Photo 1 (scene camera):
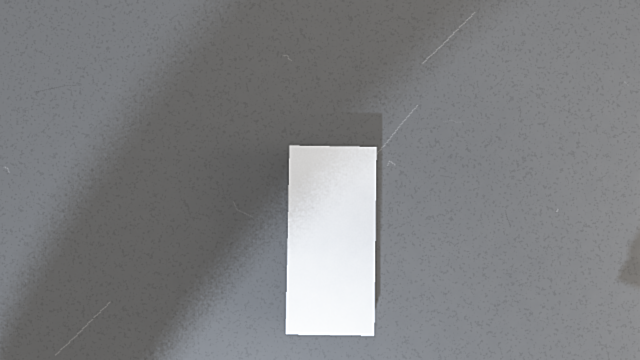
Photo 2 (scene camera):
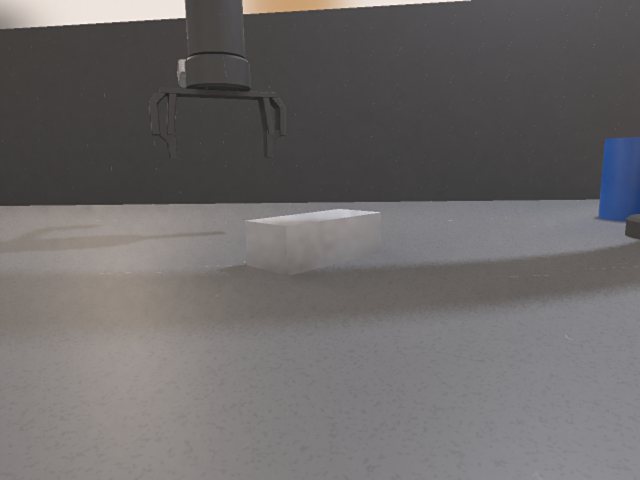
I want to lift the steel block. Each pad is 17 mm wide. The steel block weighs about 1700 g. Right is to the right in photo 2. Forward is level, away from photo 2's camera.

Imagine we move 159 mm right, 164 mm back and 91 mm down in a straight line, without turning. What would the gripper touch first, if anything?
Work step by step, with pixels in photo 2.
Path of the gripper's tip: (223, 157) to (376, 261)
Height above the table: 91 mm to 0 mm
After 180 mm, a finger hits the steel block at (270, 217).
Answer: The steel block
